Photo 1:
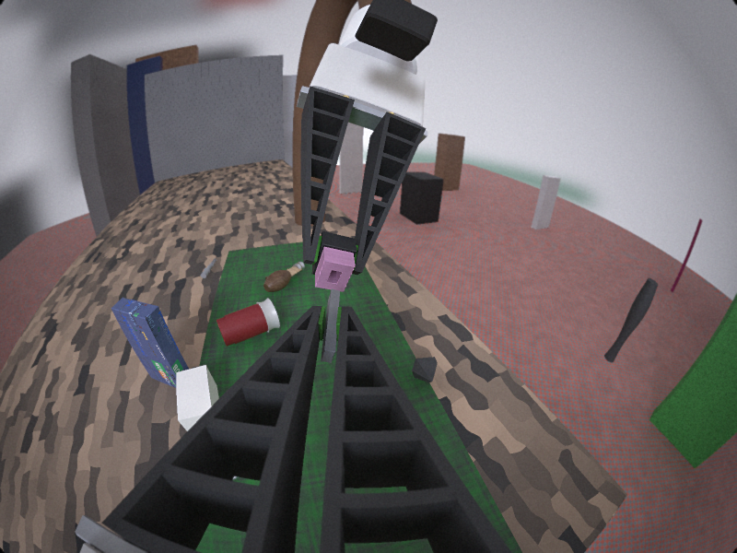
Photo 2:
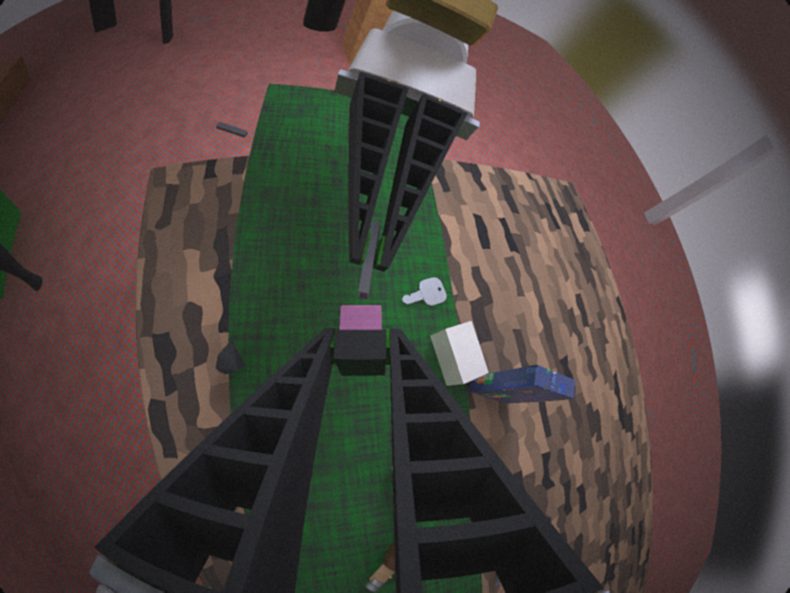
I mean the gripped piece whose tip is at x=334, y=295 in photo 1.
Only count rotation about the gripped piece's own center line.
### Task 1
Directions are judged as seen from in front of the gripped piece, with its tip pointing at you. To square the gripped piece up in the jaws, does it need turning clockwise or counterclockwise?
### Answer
clockwise
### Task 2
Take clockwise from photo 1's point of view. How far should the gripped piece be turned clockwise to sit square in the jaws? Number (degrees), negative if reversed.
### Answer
-15
